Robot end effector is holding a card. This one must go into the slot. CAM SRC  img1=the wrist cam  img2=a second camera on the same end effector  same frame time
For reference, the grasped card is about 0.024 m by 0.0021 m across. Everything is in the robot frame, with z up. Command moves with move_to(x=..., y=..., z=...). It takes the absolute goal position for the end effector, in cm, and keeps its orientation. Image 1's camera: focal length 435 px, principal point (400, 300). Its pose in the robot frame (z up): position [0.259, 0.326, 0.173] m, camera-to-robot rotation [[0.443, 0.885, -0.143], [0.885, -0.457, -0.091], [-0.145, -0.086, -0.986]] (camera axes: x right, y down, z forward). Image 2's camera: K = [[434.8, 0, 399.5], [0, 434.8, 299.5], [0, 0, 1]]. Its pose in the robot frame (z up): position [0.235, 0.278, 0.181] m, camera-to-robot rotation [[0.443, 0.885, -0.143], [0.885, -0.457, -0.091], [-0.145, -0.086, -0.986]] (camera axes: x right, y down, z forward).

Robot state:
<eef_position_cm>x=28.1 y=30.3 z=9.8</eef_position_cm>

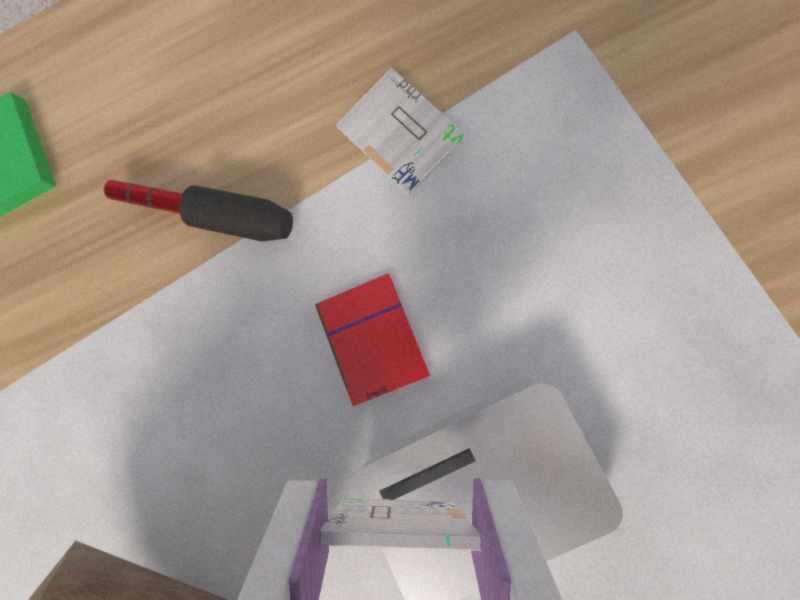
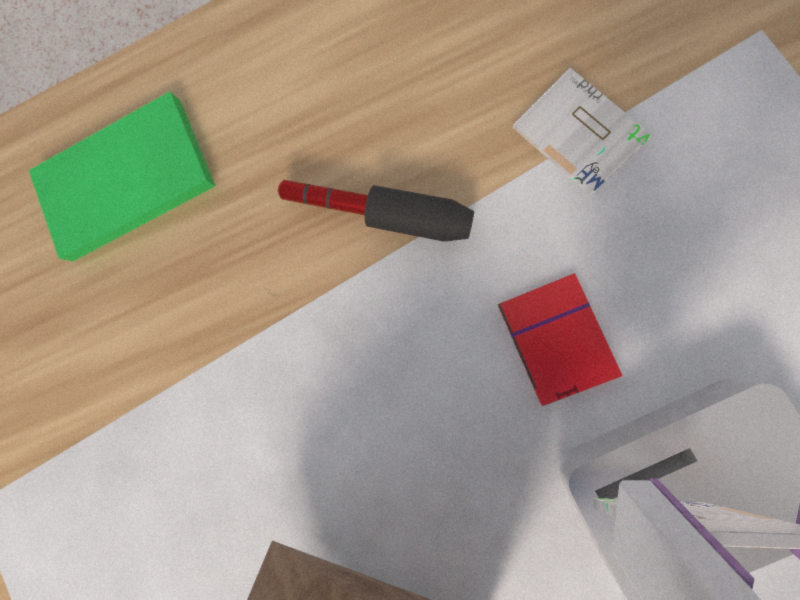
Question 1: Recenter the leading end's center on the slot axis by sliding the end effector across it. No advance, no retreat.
move_to(x=28.1, y=30.9, z=9.8)
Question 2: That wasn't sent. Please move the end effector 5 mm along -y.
move_to(x=28.1, y=29.8, z=9.8)
